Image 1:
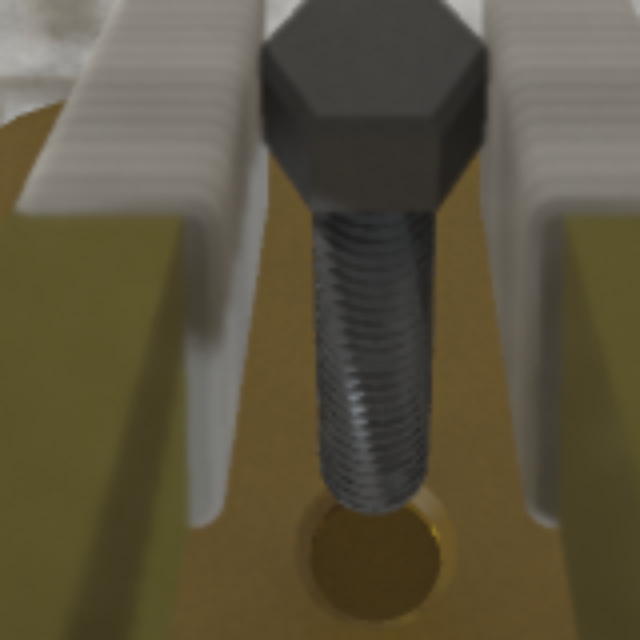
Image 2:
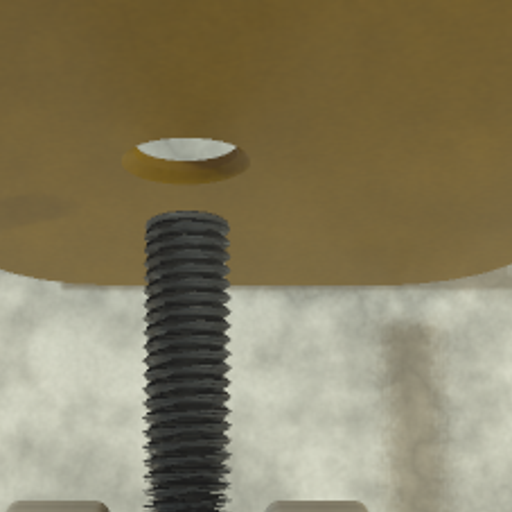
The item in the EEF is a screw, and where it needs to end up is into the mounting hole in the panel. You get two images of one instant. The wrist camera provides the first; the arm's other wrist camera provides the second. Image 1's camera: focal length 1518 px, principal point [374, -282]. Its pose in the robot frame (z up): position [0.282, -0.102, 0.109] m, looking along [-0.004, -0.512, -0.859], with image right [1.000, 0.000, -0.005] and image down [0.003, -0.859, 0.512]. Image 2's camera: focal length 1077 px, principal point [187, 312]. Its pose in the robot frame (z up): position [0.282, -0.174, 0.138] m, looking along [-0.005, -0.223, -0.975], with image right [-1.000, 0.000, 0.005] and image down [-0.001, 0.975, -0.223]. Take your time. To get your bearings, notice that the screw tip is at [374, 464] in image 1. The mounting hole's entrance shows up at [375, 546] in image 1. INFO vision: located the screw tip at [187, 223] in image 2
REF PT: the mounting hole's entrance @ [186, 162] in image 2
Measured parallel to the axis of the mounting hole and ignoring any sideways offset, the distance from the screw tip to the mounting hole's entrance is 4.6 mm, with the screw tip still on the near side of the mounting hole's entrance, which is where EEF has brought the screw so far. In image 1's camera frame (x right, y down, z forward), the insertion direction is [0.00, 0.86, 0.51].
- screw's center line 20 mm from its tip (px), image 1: [374, 276]
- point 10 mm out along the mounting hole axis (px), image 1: [375, 460]
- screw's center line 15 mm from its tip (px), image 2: [187, 385]
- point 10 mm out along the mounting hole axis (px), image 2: [186, 270]
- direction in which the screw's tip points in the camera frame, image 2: [0.00, -0.97, 0.22]
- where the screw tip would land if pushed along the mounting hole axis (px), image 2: [187, 175]
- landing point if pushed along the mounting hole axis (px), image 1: [374, 502]
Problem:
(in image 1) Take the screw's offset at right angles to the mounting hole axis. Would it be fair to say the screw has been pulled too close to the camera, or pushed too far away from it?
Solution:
pushed
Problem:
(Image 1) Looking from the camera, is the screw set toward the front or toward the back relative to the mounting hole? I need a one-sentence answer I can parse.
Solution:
It is set toward the back.
